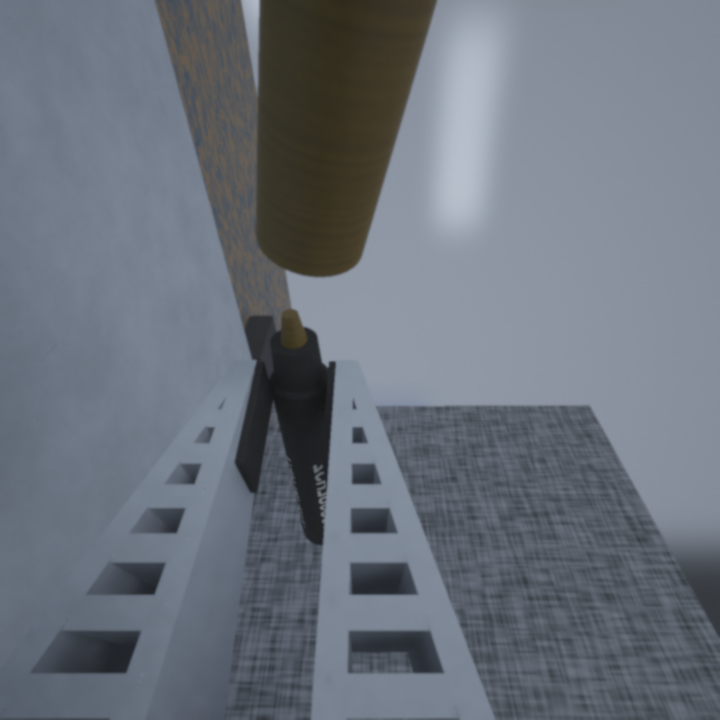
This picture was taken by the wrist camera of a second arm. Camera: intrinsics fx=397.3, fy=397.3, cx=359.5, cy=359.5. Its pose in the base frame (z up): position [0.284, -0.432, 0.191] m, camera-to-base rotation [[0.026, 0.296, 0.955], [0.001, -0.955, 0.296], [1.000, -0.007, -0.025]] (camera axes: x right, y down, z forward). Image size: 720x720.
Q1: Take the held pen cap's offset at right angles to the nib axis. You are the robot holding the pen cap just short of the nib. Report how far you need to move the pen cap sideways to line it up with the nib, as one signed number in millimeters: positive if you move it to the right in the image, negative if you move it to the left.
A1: -4.4 mm

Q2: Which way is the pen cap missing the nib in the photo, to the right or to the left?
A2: It's missing it to the right.

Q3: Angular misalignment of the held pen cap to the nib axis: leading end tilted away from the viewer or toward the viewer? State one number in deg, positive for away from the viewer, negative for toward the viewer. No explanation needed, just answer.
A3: +16.1

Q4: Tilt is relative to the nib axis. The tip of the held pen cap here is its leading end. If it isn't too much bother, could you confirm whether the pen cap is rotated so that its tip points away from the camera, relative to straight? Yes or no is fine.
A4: Yes

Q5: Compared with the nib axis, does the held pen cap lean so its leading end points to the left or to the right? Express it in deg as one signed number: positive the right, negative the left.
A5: -11.0

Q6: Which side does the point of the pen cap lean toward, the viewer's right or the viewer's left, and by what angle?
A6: The viewer's left, 11.0°

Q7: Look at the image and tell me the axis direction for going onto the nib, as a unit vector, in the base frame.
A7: [0.85, -0.52, -0.01]

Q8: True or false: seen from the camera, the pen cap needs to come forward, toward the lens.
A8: False

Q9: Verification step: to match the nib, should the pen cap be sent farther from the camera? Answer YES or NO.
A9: YES

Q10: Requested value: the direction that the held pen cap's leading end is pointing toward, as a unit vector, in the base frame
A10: [0.92, -0.30, -0.25]

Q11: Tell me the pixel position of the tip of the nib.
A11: (289, 313)

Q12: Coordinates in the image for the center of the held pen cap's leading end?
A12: (310, 240)

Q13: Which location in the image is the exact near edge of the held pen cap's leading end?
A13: (314, 279)

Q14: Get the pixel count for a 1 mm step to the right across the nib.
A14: 5.9

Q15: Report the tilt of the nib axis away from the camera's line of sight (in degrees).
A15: 56.3

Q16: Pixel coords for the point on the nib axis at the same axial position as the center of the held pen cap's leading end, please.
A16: (274, 215)

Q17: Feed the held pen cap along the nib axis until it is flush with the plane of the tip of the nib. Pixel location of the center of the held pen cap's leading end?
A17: (321, 344)

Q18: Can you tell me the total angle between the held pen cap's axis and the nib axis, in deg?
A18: 19.4
